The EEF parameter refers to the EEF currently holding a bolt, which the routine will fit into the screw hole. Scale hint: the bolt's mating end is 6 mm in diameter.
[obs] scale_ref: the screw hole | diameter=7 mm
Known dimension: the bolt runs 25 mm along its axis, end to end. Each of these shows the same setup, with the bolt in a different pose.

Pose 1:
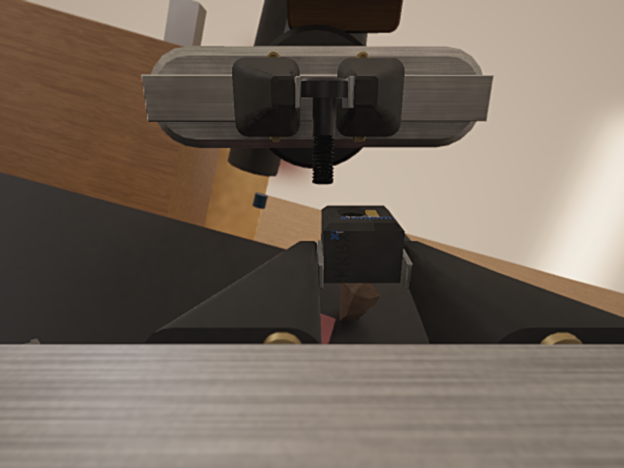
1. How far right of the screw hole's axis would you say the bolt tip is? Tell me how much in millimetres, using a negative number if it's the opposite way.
-8.3
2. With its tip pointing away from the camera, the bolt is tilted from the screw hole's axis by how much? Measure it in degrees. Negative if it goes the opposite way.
0
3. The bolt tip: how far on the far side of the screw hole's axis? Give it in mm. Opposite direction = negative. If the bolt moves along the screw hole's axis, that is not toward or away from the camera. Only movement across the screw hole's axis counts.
-5.4

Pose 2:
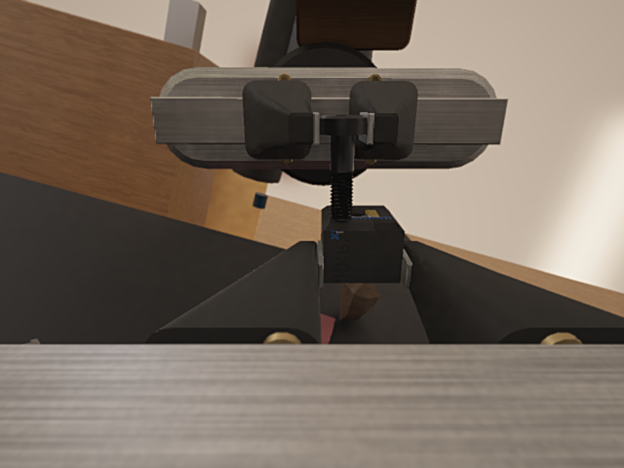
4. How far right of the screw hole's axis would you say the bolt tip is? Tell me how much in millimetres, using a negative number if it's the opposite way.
-3.0
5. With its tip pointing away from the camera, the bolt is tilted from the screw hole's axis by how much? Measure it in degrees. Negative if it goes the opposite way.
0
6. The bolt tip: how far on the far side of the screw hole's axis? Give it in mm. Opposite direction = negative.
-10.4

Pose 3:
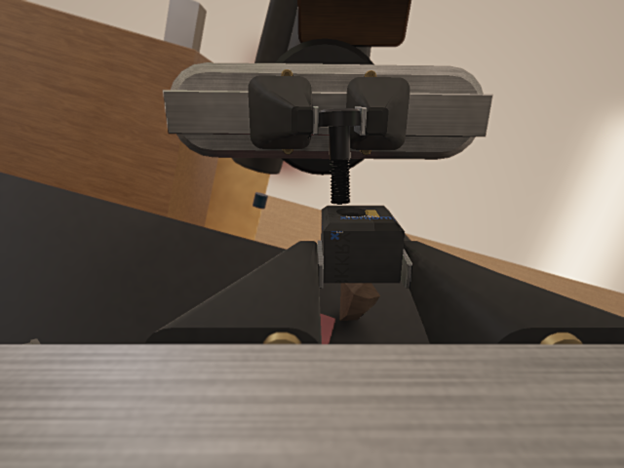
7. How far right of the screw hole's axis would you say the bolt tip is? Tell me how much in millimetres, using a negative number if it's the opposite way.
-3.5
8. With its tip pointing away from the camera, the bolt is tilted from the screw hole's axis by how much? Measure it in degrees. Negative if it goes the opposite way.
-4
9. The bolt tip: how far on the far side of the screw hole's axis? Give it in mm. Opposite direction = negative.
0.9

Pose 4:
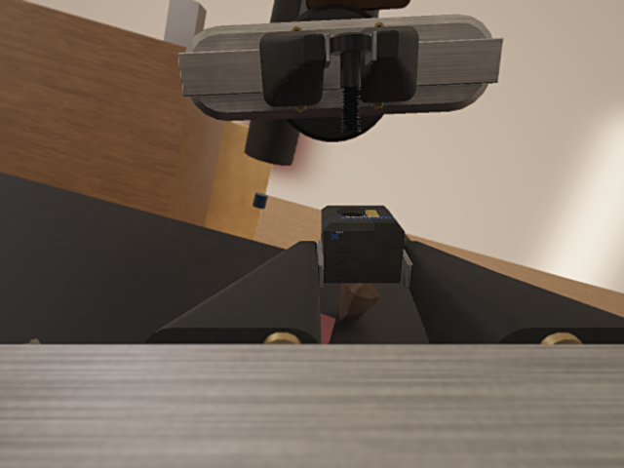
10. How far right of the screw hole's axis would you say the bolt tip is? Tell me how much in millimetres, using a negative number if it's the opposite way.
-1.3
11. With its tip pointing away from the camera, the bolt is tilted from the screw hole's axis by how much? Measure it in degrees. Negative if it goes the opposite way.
0
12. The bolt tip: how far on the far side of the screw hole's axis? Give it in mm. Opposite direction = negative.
11.2

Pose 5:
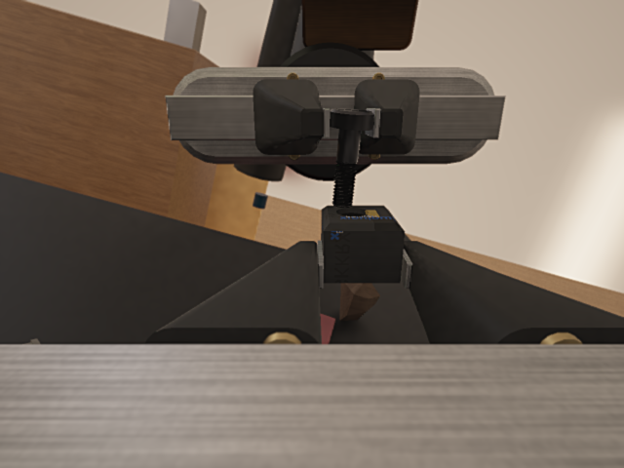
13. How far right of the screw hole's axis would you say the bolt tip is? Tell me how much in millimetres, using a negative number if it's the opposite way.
-3.0
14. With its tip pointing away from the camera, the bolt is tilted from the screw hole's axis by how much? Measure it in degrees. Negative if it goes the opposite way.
4
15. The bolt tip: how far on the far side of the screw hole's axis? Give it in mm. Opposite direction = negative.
-1.2

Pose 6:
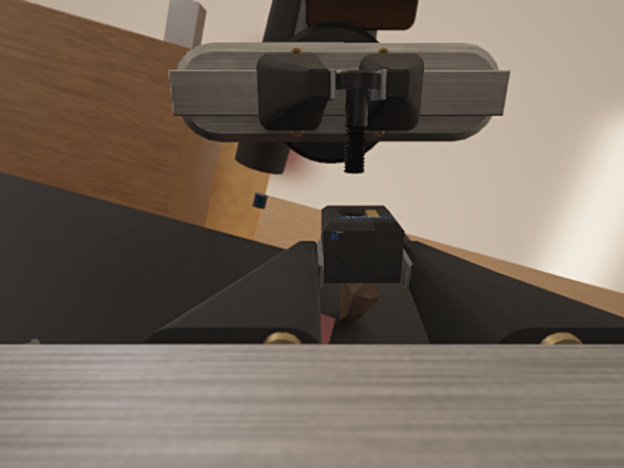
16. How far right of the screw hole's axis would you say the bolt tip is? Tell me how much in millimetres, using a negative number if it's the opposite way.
0.0
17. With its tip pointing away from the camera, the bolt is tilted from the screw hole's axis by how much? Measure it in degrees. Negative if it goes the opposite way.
0
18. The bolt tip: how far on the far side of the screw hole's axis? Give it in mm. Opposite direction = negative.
0.0

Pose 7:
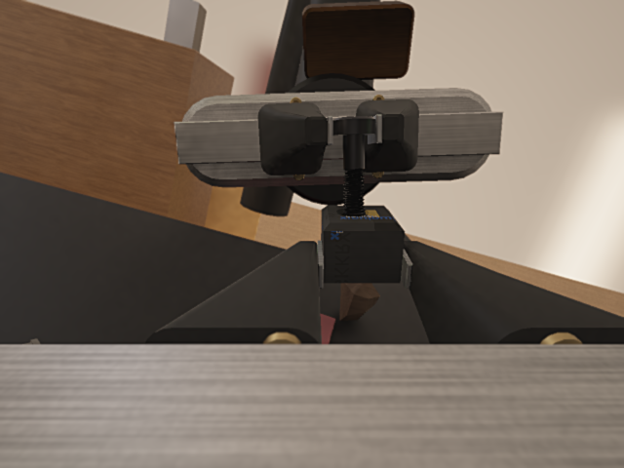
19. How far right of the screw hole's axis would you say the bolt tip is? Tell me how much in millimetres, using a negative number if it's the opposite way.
0.5
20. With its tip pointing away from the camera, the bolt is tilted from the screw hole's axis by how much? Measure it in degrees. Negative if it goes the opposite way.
-6
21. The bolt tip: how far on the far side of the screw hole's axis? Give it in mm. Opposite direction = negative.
-3.1

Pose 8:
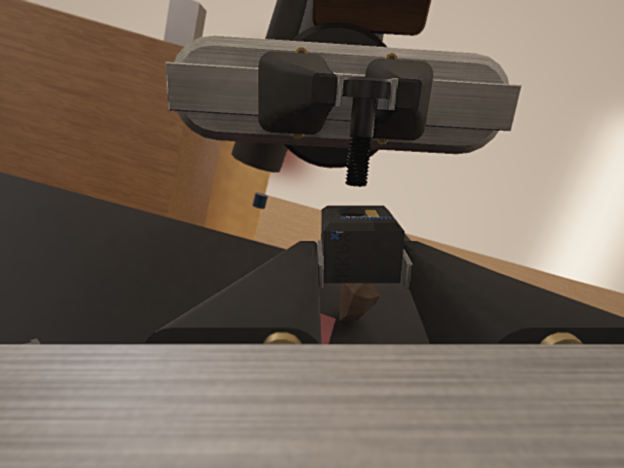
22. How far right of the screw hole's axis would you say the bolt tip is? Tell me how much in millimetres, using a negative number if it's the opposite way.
0.7
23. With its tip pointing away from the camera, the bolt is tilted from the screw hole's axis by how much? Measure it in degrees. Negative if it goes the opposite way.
0
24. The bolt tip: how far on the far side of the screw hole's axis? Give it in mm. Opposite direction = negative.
-6.7
